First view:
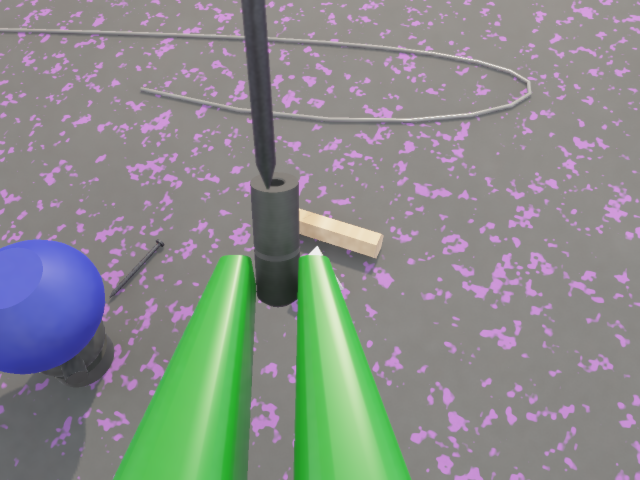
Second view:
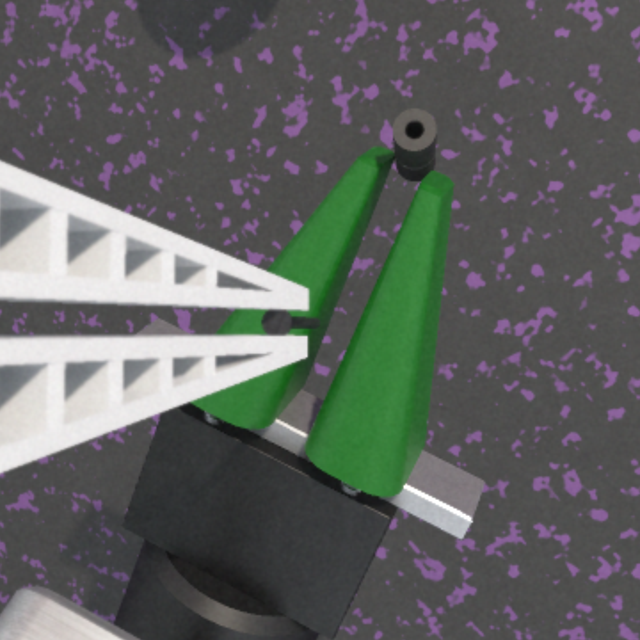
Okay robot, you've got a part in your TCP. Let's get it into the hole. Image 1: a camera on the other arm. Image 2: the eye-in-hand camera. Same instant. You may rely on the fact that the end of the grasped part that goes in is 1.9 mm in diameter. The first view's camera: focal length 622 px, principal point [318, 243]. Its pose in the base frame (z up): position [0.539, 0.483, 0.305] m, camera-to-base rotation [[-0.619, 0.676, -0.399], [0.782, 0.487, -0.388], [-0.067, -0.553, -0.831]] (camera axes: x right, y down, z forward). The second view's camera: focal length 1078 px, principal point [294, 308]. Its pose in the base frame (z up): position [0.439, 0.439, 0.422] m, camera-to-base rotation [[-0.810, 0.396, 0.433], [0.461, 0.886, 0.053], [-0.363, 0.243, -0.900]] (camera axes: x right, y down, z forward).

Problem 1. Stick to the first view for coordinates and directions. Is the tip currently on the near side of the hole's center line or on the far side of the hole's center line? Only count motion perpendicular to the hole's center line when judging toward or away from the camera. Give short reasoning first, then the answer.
The first view: tip at [268, 188], hole at [274, 181]
The second view: tip at [317, 323], hole at [414, 129]
Let g be the gap along the axis, d the offset away from the first view's camera, and s the offset to the right in the first view
s ≈ -0.8 mm
In the first view it looks -0.6 mm out along the axis: 0.91 g + 0.41 d = -0.6
In the second view it looks -31.3 mm out along the axis: 0.3 g + 0.88 d - 0.37 s = -31.3
Solving: g = 18.3 mm, d = -42.2 mm
Answer: Near side

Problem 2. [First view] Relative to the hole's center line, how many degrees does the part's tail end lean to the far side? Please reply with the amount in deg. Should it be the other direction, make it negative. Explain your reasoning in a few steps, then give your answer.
If it were straight, the part would be seen about 65° from end-on
It's seen about 57° from end-on
Its tail end leans 65 - 57 = 8° to the near side, so its tip points to the far side
Answer: -8
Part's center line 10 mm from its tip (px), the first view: [260, 91]
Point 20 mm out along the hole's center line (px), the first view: [269, 62]
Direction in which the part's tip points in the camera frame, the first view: [0.02, 0.79, 0.62]
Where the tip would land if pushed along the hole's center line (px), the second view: [327, 335]
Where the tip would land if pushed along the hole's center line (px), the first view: [274, 338]

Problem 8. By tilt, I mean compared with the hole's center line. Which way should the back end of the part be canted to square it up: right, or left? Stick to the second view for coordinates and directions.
It should be canted right.
